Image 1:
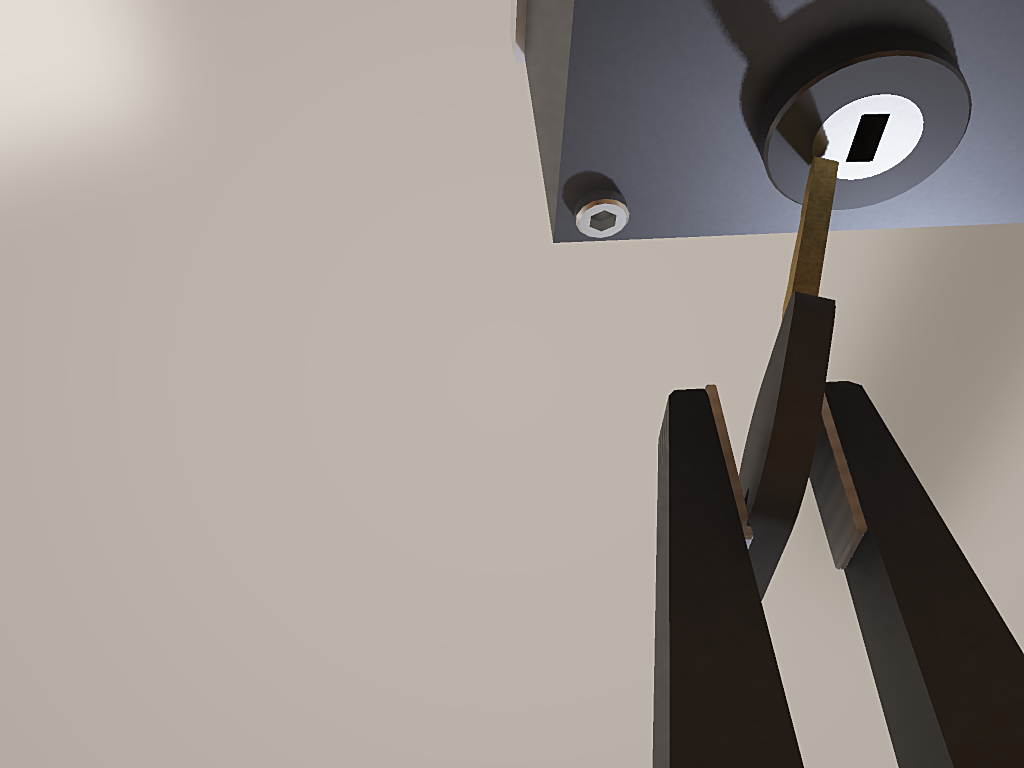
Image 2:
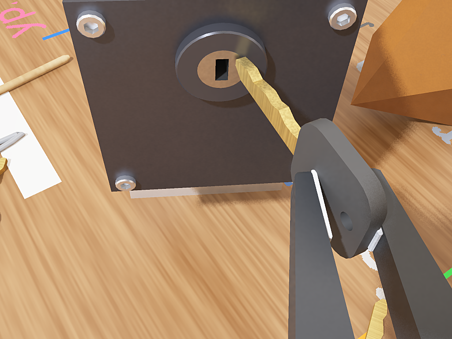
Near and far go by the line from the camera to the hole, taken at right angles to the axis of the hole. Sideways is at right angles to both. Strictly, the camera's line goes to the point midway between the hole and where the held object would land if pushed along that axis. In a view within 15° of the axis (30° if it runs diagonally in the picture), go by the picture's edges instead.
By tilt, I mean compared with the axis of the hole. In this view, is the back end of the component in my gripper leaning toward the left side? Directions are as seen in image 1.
Yes

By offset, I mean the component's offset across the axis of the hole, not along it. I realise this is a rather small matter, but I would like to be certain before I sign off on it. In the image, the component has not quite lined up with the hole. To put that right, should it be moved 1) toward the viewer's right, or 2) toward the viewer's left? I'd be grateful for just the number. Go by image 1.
1

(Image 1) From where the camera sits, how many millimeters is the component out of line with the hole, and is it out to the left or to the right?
5.4 mm, to the left

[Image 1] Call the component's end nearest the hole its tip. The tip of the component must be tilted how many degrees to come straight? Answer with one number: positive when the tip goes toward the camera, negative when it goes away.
+11.9°
